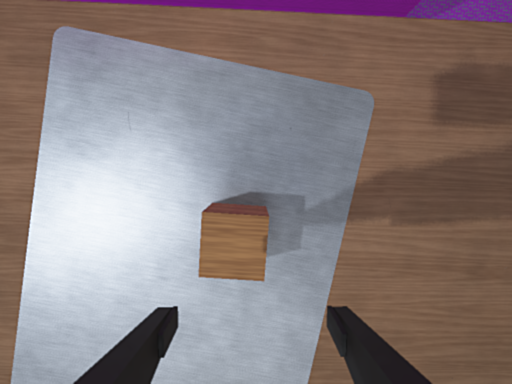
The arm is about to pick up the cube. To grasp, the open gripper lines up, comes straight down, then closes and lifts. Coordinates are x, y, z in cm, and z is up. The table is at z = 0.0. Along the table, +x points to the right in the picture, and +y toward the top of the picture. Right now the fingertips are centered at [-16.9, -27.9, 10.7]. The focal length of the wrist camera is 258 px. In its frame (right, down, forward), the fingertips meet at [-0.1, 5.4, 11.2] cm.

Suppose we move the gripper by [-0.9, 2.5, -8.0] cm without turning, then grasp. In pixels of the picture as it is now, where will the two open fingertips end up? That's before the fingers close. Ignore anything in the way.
[196, 220] and [284, 220]

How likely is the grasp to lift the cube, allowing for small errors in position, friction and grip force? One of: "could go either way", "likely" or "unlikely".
likely

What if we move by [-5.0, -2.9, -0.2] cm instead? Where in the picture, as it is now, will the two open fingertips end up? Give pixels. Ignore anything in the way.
[68, 375] and [212, 374]

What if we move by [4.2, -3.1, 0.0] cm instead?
[275, 382] and [418, 381]

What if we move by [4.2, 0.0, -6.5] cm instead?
[267, 260] and [360, 260]

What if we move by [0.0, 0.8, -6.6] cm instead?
[206, 248] and [299, 248]
